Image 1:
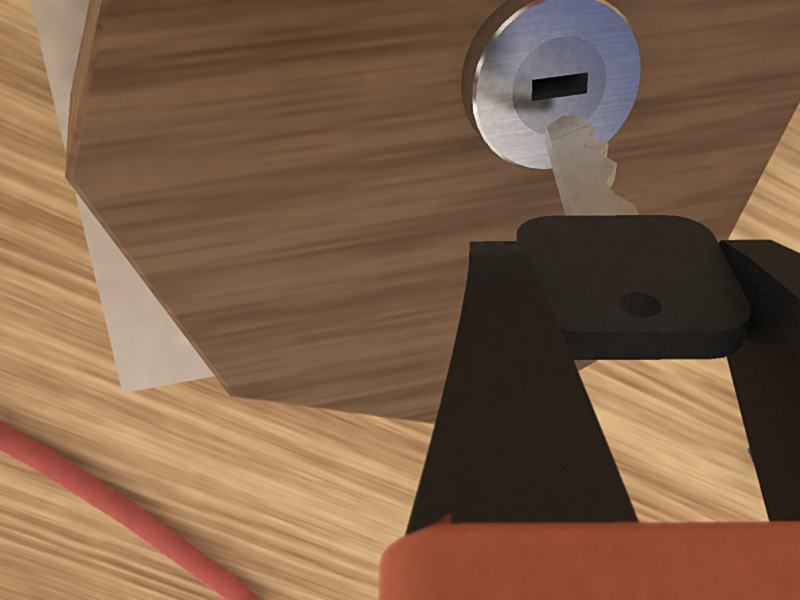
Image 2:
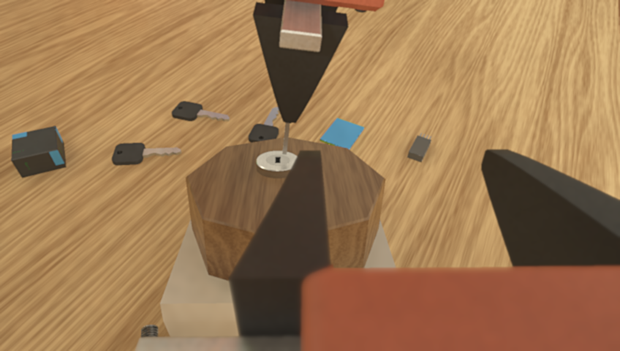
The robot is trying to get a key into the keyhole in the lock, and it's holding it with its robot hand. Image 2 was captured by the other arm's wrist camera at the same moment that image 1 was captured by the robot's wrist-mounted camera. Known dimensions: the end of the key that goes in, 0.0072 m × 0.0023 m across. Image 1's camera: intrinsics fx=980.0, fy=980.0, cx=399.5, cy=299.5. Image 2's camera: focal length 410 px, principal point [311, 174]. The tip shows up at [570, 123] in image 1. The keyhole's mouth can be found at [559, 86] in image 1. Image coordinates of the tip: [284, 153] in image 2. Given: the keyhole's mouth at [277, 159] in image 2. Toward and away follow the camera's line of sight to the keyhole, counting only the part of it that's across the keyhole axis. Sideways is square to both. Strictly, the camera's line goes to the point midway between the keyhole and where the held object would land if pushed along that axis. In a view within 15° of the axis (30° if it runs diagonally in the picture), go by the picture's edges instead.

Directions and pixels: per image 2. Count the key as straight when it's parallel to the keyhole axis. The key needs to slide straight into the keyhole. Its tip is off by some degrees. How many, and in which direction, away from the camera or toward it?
15 degrees, away from the camera.
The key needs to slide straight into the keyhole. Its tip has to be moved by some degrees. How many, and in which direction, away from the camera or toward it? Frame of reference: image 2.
15 degrees, toward the camera.
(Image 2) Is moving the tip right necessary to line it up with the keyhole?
No
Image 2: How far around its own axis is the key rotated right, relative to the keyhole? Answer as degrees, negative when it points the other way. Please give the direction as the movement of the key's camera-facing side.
-2
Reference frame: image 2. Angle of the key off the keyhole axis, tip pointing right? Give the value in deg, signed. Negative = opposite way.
-4
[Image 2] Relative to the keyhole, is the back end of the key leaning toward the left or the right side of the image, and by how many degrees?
Toward the right side, 4 degrees
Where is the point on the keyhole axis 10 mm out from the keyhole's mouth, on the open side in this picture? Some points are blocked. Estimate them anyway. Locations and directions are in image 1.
[592, 111]
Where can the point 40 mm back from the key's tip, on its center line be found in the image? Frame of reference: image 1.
[632, 304]
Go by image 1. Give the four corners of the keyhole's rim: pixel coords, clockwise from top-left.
[531, 79], [588, 72], [586, 93], [531, 101]
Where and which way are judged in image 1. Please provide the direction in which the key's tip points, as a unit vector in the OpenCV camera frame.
[-0.01, -0.58, 0.81]
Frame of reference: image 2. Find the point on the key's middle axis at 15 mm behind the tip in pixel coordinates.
[286, 131]
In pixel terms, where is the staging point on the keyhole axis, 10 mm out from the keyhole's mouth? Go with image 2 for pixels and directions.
[277, 143]
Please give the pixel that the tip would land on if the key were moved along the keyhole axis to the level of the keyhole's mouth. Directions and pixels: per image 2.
[284, 160]
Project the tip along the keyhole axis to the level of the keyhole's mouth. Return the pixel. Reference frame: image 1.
[557, 113]
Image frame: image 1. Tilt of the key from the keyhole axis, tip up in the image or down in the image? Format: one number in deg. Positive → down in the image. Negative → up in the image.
-13
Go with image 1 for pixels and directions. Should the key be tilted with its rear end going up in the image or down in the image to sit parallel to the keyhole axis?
Up
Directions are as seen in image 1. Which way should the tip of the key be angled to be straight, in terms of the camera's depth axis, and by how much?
Toward the camera, 8°
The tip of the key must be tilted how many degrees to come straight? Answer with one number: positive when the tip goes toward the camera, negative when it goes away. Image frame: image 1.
+8°
